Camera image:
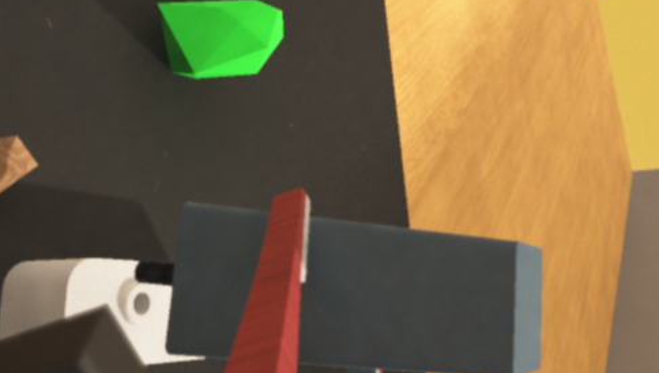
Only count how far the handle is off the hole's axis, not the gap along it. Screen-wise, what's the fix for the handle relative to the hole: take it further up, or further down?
Take it further down on the screen.

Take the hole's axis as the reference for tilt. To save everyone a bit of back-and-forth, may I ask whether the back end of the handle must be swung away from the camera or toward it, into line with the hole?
Toward

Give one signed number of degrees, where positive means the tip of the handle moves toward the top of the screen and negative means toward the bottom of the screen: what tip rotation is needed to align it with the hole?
-5

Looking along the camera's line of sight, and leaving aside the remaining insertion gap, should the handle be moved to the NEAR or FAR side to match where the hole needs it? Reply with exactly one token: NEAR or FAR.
FAR

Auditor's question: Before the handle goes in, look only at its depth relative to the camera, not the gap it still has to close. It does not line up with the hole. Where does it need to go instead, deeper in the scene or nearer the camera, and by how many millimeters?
Deeper in the scene, 19 mm

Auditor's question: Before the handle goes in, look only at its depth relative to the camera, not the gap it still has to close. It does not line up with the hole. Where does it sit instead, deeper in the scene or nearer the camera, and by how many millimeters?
Nearer the camera, 19 mm
